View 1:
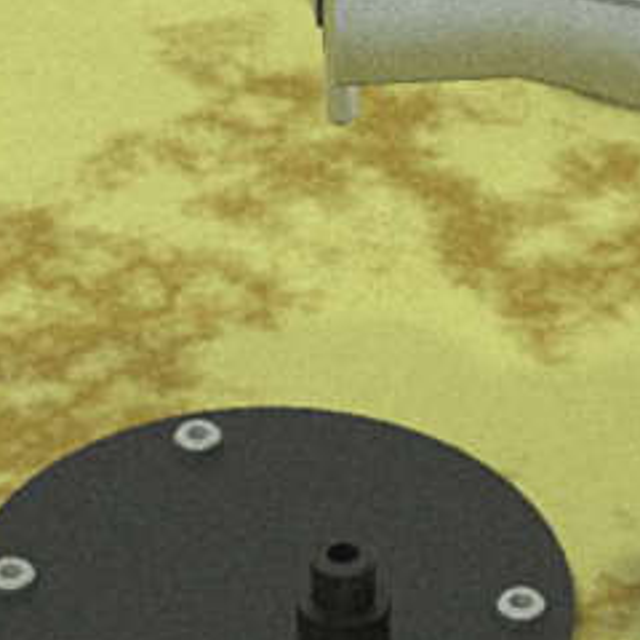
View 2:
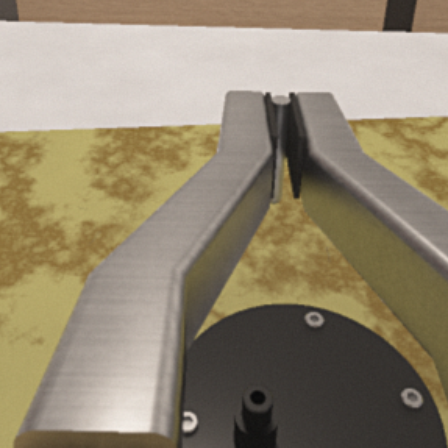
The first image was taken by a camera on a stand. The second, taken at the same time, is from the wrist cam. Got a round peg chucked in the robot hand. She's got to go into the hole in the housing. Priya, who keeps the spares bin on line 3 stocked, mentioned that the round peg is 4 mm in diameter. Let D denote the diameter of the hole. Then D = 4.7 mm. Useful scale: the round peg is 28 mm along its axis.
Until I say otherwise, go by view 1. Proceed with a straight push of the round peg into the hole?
Yes. It's lined up and straight, so guide it straight in.
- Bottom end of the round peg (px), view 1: [340, 122]
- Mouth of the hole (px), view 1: [342, 553]
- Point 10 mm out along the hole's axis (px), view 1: [342, 496]
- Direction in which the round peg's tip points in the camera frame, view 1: [-0.01, 0.74, 0.68]
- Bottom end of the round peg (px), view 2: [273, 202]
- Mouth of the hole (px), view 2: [257, 397]
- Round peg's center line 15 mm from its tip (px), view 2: [277, 149]
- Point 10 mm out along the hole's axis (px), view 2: [259, 374]
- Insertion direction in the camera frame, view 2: [-0.01, 0.90, 0.45]
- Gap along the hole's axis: 71.0 mm
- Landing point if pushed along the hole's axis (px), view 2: [258, 397]
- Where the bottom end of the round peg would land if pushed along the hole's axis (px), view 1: [342, 553]
